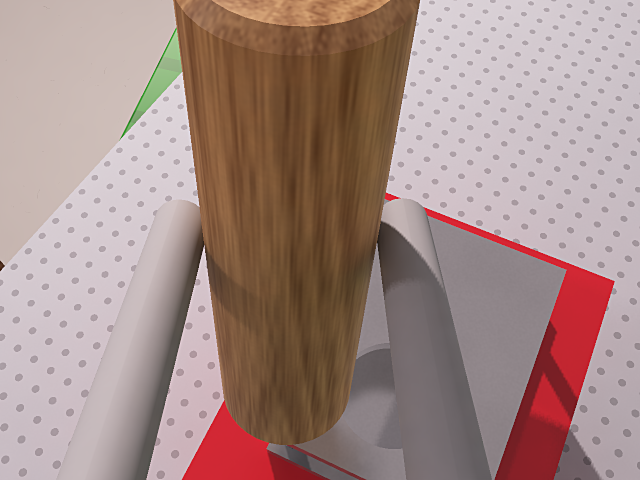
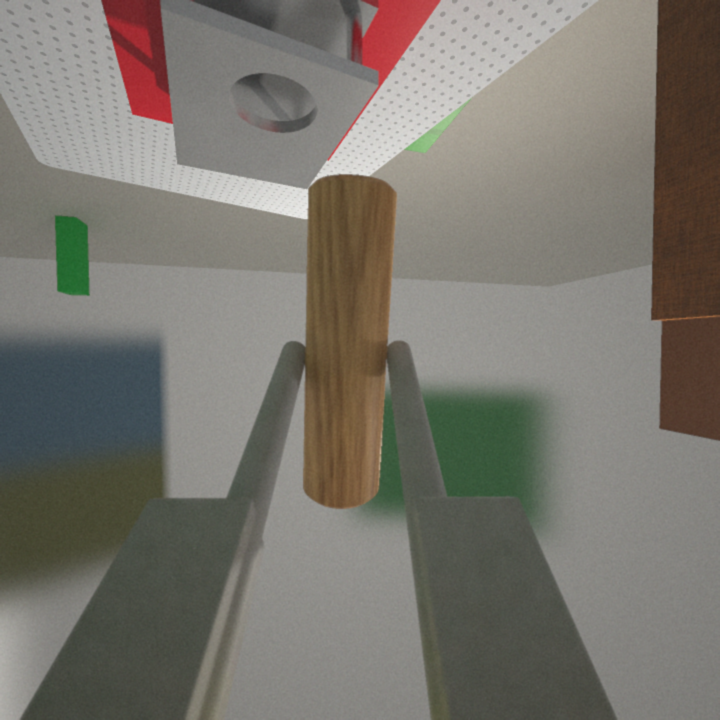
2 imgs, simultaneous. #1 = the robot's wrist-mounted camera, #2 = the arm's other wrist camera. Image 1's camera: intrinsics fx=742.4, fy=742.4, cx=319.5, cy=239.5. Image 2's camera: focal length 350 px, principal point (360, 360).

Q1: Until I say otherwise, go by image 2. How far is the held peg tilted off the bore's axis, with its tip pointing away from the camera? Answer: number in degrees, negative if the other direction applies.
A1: -10

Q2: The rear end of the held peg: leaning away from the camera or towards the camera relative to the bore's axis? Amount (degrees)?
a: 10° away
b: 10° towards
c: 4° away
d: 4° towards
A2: a

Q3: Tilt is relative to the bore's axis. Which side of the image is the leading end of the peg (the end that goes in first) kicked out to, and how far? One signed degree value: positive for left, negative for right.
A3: -2°

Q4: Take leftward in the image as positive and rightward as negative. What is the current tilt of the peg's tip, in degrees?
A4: -2°

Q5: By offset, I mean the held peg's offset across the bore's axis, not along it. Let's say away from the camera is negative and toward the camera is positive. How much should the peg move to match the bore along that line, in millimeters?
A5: -10.3 mm

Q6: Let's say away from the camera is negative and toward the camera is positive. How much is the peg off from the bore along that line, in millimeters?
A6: +10.3 mm
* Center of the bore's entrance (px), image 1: (392, 394)
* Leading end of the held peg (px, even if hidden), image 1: (286, 387)
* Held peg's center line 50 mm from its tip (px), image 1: (290, 252)
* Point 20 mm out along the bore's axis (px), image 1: (398, 369)
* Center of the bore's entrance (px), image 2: (274, 106)
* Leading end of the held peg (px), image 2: (353, 186)
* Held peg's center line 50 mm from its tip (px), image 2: (346, 345)
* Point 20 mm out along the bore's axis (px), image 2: (275, 168)
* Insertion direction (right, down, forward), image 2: [-0.01, -1.00, -0.03]
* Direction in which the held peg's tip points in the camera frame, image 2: [0.05, -0.98, -0.19]
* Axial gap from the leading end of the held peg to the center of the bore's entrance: 29.2 mm
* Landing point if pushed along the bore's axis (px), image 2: (352, 90)
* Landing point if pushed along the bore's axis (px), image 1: (291, 421)

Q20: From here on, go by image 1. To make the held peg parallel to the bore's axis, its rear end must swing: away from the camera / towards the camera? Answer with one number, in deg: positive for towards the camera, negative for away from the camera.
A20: 10

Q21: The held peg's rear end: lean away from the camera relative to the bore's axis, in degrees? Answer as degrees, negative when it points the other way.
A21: 10
